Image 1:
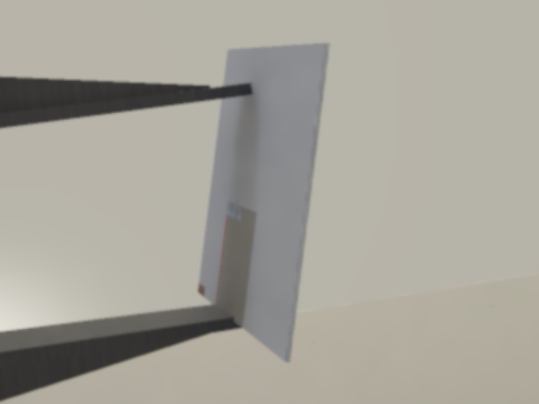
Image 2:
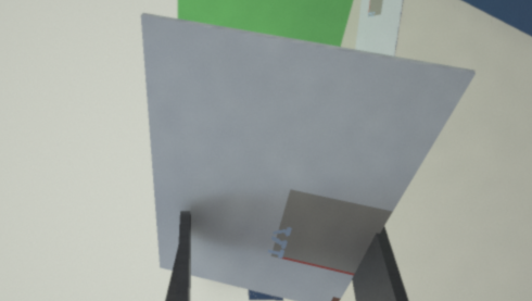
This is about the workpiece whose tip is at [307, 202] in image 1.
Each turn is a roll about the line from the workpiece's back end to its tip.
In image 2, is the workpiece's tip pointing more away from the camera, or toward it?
toward
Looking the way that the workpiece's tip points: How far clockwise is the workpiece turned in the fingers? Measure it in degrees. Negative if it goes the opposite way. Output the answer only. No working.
-14.4
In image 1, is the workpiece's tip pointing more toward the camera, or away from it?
toward
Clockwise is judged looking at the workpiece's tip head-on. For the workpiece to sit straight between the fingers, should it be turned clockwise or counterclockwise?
counterclockwise
